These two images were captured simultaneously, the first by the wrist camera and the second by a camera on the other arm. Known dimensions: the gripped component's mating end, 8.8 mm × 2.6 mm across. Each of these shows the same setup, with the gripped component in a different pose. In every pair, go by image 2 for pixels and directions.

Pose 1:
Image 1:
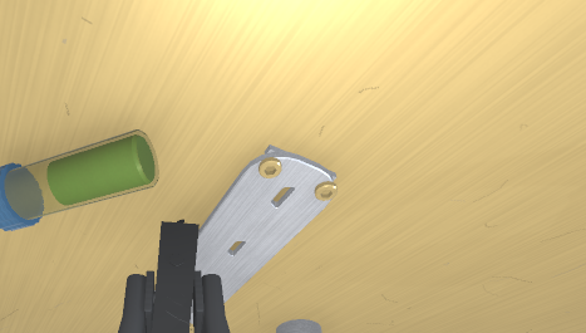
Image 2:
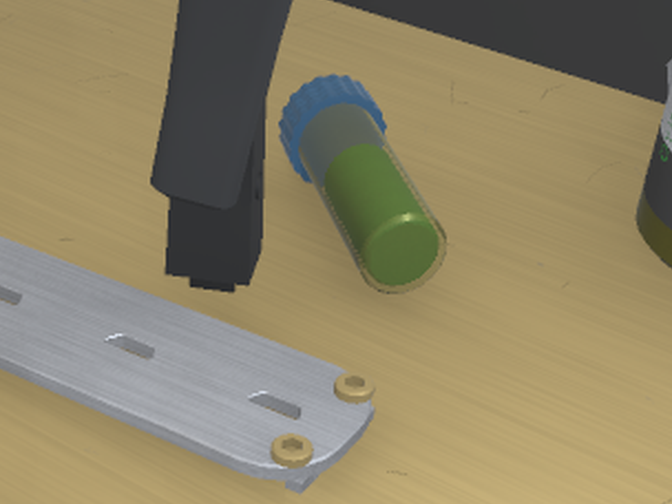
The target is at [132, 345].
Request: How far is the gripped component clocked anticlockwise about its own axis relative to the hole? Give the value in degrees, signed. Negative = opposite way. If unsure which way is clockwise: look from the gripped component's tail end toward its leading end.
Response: 21

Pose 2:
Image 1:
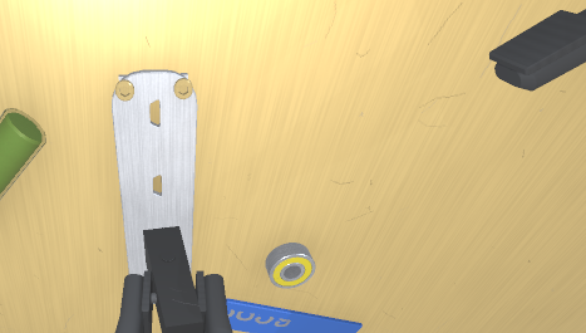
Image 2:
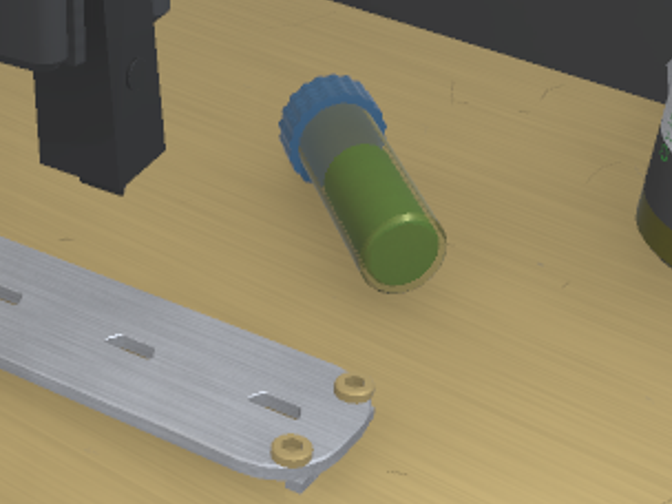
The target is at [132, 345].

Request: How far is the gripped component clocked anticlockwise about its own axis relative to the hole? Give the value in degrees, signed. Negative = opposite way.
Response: 1

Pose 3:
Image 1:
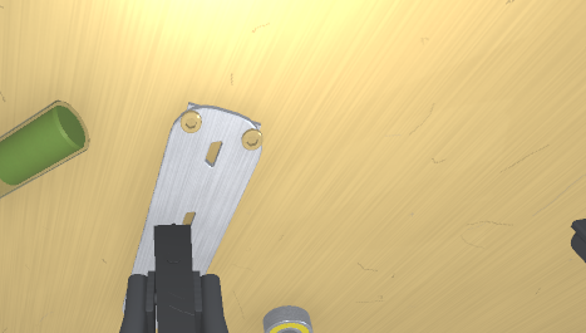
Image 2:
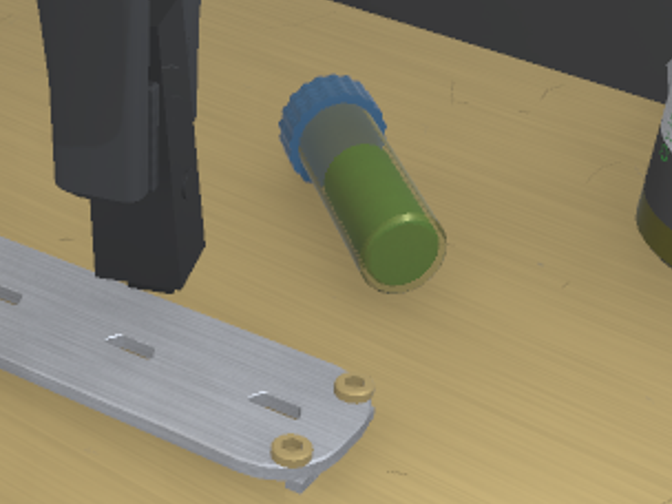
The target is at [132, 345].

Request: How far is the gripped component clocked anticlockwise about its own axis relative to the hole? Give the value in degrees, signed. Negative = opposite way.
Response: 15

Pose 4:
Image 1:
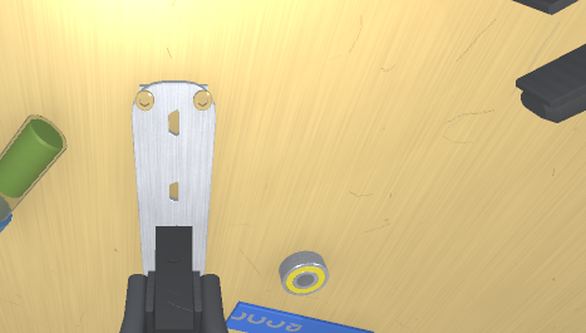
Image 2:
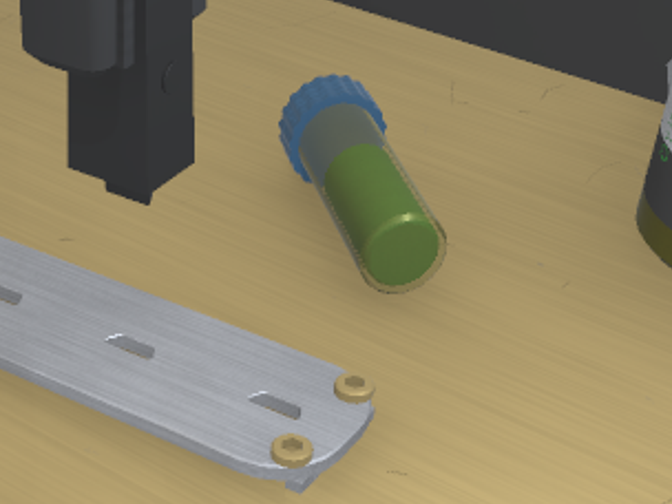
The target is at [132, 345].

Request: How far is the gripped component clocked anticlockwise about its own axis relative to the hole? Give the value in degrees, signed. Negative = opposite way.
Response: 0
